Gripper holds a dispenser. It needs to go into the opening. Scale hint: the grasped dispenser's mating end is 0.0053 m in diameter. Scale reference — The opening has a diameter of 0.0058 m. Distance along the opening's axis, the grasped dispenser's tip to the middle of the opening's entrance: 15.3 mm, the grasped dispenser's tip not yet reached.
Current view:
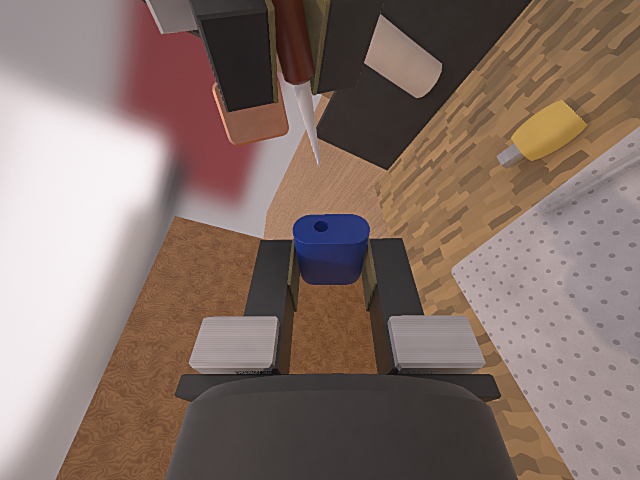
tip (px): (319, 165)
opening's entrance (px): (321, 226)
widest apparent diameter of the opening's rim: 15 px
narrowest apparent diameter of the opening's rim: 11 px
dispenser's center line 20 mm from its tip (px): (308, 115)
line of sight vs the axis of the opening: 41°
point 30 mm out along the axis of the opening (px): (318, 159)
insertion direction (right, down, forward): [0.03, 0.61, 0.79]
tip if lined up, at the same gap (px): (320, 196)
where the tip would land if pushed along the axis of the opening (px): (320, 195)
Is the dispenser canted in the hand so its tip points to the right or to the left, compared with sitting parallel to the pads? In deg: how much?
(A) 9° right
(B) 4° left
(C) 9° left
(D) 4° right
A
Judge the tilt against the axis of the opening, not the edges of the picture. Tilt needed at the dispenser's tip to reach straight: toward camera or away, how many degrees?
Toward, 4°
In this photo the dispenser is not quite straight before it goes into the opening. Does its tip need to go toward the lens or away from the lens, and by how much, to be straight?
Toward the lens, 4°
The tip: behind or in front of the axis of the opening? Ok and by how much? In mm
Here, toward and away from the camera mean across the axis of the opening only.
17.6 mm behind
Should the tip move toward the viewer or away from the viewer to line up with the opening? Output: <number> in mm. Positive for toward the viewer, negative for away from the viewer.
17.6
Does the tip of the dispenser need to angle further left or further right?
Further left
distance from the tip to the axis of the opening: 17.6 mm
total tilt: 9°
